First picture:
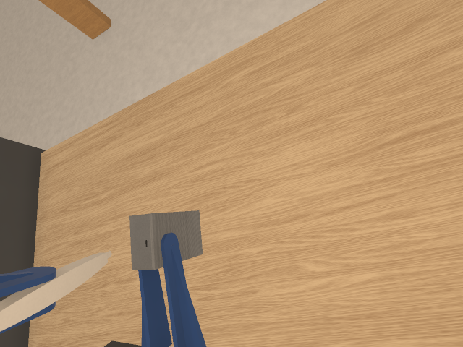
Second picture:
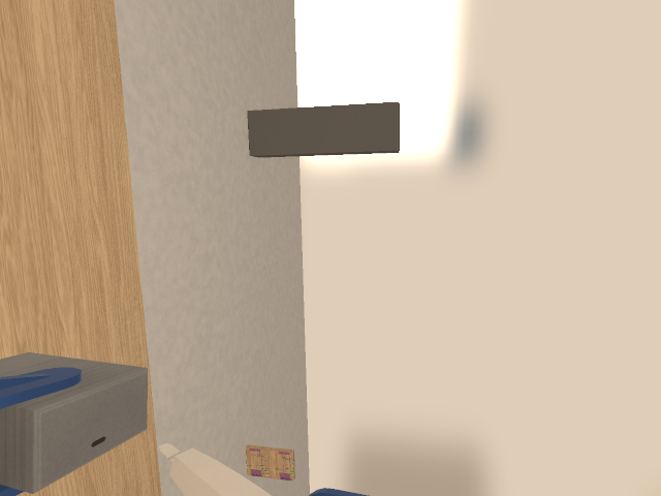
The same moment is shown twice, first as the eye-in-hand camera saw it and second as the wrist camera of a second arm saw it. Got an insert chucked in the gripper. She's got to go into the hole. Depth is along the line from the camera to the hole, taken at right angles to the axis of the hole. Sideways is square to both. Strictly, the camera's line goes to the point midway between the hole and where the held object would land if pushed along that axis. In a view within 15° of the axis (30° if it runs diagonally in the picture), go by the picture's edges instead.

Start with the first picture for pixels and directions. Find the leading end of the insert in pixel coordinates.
(111, 253)
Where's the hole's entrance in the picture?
(146, 243)
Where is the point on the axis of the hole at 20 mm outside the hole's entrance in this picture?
(120, 248)
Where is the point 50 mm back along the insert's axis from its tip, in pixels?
(30, 299)
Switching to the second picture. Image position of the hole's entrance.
(98, 441)
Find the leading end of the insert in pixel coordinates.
(162, 445)
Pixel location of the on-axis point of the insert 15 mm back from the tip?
(204, 480)
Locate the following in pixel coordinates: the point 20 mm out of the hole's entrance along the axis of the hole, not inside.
(158, 455)
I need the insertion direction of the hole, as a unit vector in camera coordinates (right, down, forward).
[-0.95, 0.00, 0.32]
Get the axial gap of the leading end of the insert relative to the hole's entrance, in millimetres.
23 mm
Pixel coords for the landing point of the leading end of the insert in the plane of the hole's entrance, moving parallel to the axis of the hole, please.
(92, 430)
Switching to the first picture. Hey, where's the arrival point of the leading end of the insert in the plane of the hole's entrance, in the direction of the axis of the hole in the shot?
(142, 246)
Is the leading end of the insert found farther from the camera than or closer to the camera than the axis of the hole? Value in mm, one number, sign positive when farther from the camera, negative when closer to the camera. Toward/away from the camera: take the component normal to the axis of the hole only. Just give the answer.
4
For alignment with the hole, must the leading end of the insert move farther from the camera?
No
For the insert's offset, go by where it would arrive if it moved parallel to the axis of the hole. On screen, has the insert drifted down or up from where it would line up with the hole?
Down
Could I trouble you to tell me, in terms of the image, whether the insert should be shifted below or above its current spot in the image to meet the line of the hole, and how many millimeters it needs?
Above, 1 mm
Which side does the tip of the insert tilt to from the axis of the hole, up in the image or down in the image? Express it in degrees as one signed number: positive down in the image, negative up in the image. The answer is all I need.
-12
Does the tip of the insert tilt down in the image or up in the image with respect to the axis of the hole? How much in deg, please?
Up, 12 deg
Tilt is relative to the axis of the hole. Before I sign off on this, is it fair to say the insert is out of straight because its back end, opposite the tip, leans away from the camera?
No
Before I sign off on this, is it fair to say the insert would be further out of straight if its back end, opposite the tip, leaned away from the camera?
No
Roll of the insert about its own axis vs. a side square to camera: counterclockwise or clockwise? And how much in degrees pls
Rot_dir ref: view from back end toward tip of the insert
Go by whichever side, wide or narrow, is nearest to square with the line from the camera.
Can't tell exactly from this view: somewhere between 53 deg clockwise and 0 deg. I'd look again from closer, or from another side.
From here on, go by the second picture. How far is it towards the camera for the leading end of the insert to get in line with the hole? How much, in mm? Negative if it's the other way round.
-4
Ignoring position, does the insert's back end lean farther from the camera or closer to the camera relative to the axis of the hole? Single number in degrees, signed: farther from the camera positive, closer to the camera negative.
0
